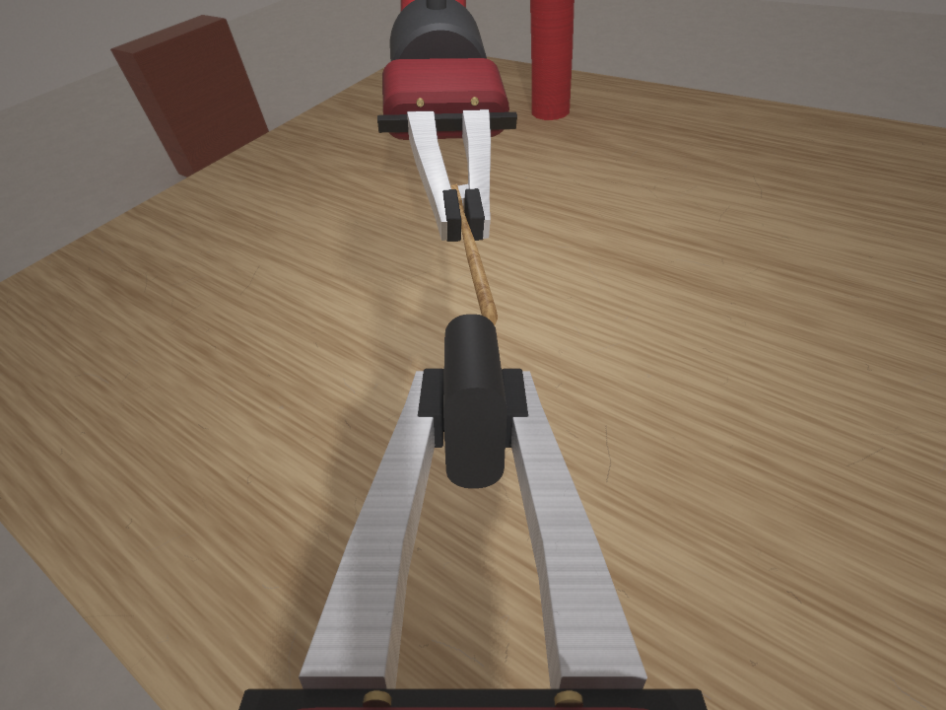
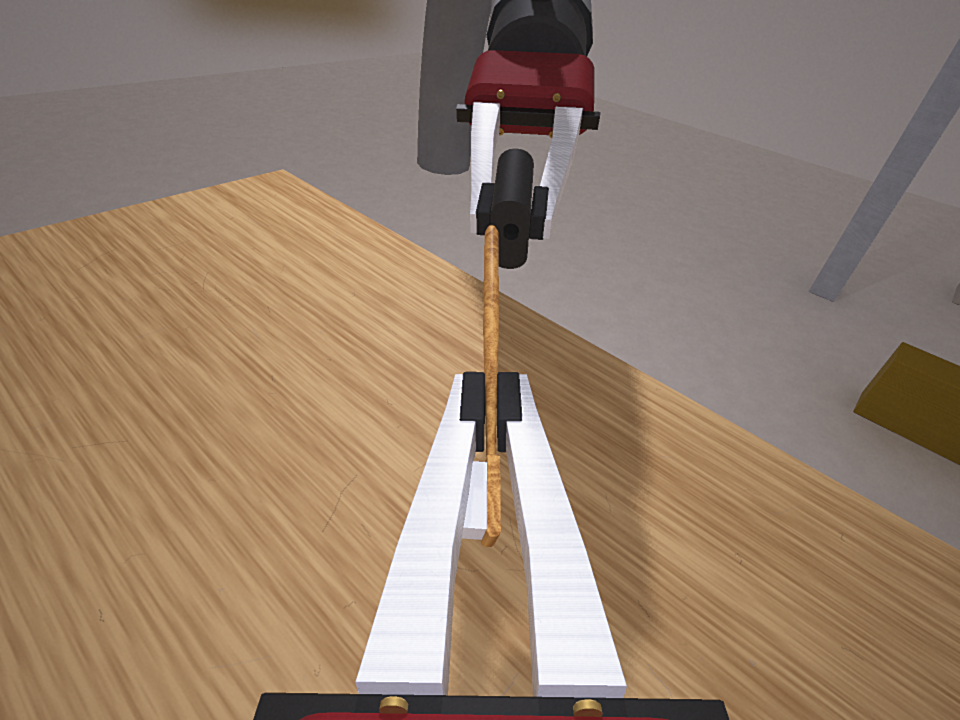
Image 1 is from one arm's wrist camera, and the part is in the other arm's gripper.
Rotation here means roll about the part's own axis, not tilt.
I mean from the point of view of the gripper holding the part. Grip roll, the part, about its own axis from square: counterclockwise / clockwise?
clockwise
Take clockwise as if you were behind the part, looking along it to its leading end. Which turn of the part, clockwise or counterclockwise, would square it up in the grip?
counterclockwise
